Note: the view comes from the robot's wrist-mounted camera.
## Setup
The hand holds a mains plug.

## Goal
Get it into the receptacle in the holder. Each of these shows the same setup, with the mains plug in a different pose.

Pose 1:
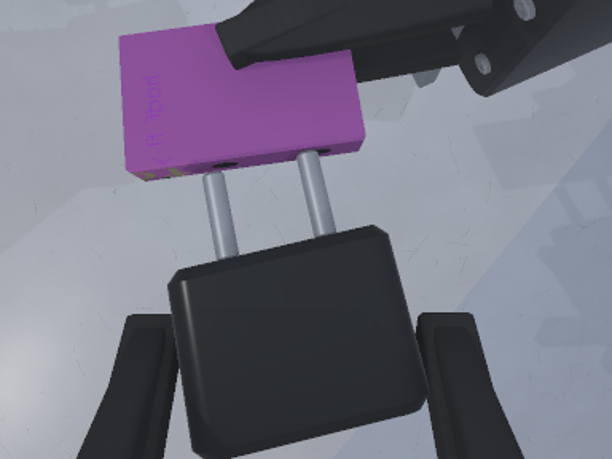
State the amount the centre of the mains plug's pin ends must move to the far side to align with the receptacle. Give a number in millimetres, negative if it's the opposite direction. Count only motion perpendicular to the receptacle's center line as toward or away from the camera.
+3

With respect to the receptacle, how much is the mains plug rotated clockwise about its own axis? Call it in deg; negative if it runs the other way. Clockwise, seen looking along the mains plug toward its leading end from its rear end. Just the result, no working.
0

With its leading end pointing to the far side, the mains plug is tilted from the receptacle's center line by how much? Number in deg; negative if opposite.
0
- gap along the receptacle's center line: 1 mm

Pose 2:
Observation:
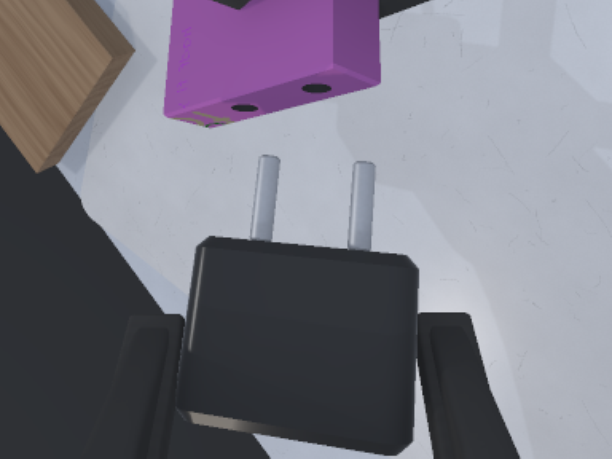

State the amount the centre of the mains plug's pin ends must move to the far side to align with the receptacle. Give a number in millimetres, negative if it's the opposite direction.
-9

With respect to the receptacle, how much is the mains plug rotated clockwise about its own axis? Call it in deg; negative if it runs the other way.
+32

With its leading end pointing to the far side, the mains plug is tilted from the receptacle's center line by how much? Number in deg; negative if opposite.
-2
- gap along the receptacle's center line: 10 mm

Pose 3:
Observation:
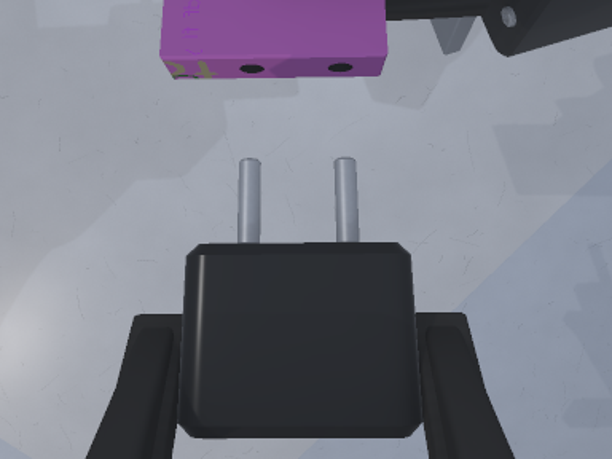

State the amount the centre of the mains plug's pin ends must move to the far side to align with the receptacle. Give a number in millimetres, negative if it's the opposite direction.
+2

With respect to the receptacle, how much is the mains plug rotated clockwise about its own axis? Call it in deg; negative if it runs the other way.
0

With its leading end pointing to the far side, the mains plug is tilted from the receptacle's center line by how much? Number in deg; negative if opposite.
0
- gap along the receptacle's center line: 20 mm

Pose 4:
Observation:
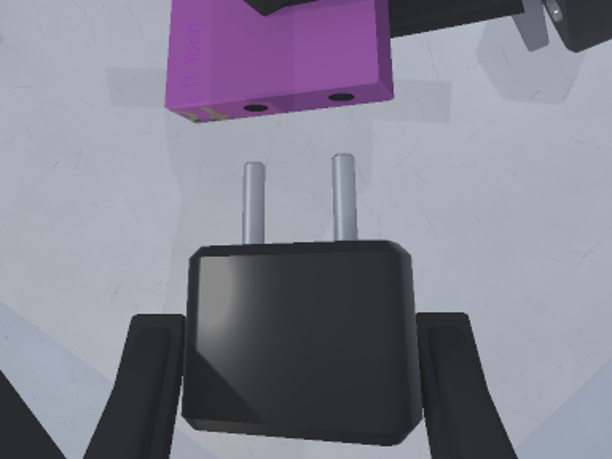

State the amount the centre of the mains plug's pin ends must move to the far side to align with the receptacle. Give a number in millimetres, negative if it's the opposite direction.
0

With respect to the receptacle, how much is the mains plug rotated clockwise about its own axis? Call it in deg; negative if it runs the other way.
0

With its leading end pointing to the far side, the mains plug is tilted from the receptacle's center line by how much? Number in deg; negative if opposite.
0
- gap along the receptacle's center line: 12 mm

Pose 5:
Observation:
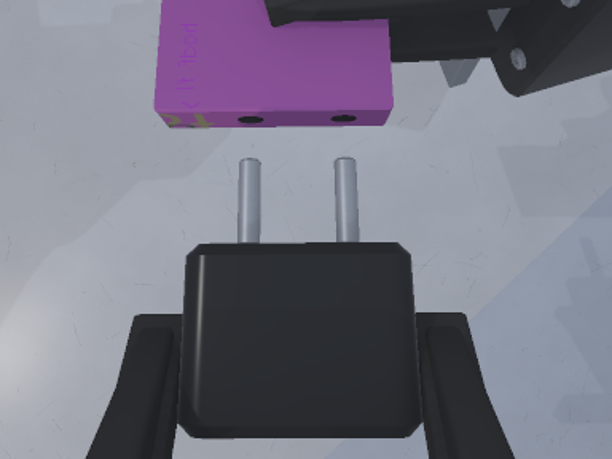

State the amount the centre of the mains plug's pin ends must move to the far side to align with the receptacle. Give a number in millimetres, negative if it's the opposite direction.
0

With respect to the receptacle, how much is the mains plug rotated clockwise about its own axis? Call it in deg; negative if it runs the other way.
0

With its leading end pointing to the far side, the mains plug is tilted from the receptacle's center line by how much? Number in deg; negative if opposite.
0
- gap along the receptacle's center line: 8 mm
